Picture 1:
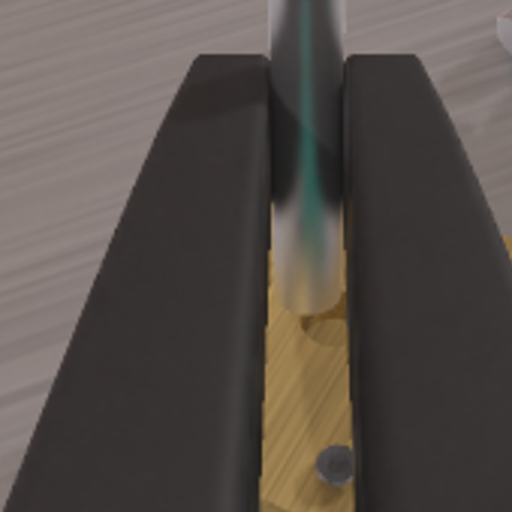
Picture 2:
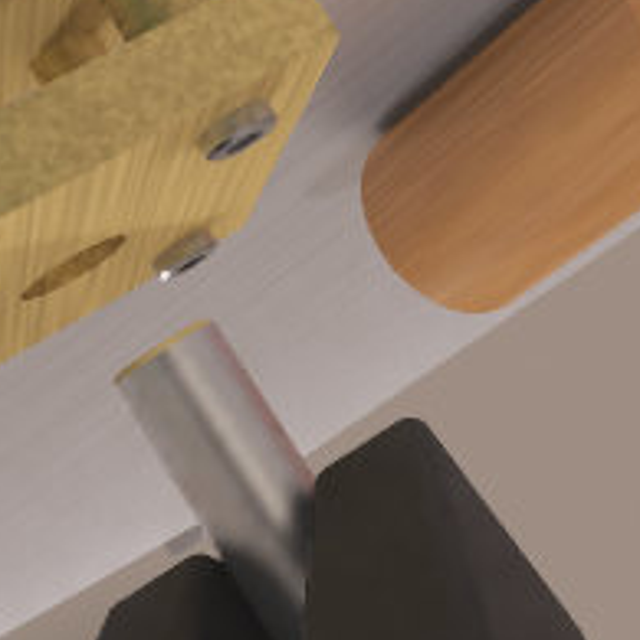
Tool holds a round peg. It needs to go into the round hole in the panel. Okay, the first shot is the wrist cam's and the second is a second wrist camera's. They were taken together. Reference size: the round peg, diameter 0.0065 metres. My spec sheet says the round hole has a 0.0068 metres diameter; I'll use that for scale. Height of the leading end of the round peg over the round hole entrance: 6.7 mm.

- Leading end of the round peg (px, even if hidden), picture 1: (308, 292)
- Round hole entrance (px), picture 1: (334, 317)
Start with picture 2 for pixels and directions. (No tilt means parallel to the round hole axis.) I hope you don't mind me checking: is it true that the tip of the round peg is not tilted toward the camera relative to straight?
No
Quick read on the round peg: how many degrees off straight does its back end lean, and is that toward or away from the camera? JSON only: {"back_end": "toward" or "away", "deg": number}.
{"back_end": "away", "deg": 5}
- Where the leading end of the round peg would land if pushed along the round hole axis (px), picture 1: (308, 335)
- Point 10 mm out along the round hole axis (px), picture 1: (335, 251)
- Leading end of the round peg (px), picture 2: (159, 346)
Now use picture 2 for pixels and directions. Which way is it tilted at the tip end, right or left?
left
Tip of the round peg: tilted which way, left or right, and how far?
2° to the left
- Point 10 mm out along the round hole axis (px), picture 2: (164, 421)
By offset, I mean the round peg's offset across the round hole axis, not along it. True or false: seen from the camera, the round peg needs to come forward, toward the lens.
False
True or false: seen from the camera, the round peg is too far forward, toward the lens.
True
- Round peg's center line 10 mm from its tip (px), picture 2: (259, 503)
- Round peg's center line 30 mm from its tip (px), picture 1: (306, 45)
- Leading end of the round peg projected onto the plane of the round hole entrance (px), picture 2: (98, 243)
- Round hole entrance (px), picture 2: (74, 267)
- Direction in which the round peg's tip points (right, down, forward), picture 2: [-0.55, -0.82, 0.12]
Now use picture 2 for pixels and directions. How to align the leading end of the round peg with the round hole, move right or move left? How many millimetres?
Left, 1.8 mm
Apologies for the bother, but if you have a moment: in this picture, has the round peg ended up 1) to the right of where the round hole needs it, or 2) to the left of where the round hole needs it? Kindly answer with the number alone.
1
